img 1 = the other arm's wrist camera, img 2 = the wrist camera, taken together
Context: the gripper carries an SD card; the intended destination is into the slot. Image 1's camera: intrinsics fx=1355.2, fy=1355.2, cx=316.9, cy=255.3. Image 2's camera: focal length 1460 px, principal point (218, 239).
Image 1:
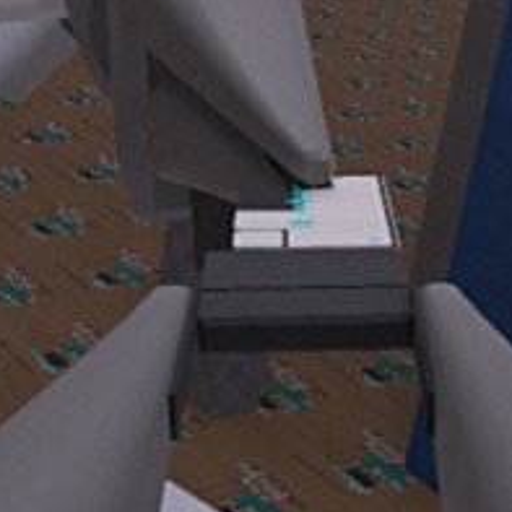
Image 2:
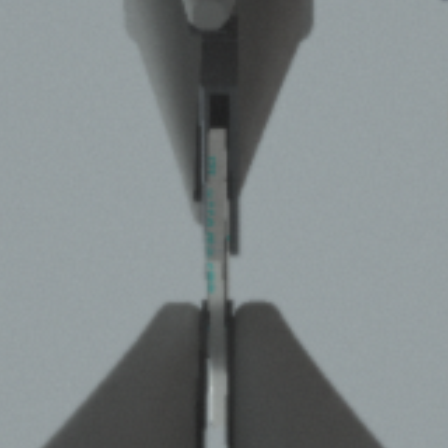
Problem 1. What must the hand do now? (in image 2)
Move the SD card 2.2 mm toward the camera. Then push it straight in.
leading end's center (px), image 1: (316, 252)
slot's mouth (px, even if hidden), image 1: (302, 265)
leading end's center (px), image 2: (219, 207)
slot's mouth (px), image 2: (220, 175)
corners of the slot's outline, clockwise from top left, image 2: (209, 94), (229, 94), (231, 250), (212, 251)
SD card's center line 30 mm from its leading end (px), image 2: (218, 337)
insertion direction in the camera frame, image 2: [0.01, -0.53, 0.85]
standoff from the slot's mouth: 4.9 mm
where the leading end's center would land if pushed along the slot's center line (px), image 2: (220, 189)
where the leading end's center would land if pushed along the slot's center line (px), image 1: (317, 264)
